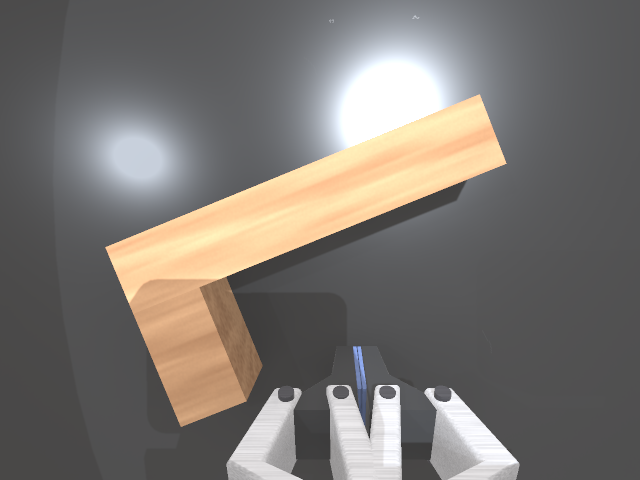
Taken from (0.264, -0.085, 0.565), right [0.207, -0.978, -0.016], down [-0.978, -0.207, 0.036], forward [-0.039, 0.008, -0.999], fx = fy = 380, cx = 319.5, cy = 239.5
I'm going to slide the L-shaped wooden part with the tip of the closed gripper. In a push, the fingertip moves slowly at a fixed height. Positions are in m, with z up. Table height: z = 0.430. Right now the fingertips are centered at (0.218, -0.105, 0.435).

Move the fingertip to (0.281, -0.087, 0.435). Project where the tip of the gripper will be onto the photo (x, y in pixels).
(342, 178)

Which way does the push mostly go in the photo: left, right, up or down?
up

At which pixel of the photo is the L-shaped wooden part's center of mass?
(281, 240)

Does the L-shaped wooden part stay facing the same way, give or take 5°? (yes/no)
no
